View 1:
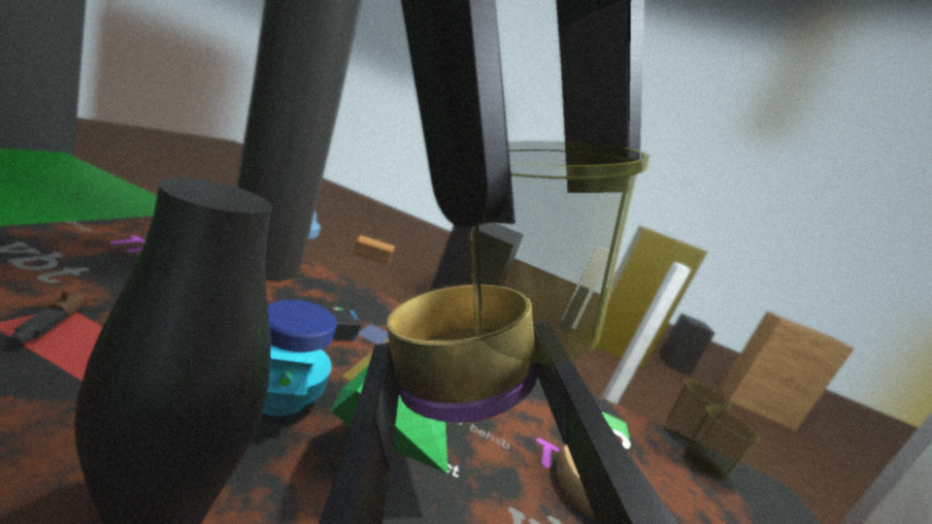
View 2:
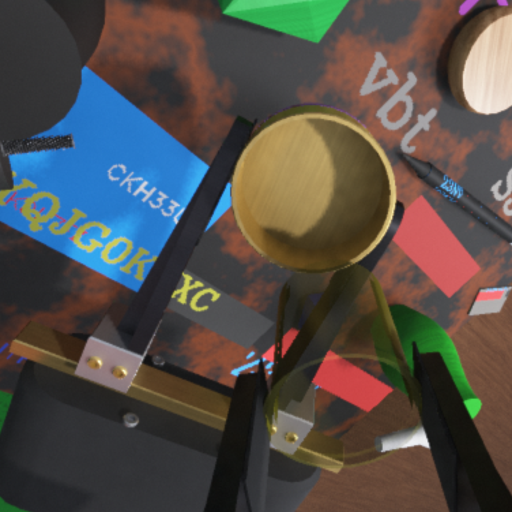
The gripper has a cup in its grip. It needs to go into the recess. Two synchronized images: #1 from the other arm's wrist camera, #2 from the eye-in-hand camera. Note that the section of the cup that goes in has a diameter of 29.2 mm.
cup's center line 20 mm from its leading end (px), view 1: (542,245)
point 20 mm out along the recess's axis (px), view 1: (449,243)
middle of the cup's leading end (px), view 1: (535,324)
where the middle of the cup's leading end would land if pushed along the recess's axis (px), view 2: (331,299)
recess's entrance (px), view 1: (458,309)
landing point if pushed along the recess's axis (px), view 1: (536,335)
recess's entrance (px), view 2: (314,198)
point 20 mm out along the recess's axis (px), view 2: (315,221)
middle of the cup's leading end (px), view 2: (331,304)
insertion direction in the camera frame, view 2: [-0.08, -0.39, 0.92]
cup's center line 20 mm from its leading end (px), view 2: (337,353)

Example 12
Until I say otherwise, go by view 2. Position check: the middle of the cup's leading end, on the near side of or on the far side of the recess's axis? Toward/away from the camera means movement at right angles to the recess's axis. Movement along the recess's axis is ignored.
far side

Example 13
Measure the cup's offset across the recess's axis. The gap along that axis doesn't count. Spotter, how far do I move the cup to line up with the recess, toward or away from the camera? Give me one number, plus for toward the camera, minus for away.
+29.4 mm
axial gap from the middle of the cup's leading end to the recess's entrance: 2.9 mm

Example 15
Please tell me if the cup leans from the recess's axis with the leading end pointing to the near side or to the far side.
near side
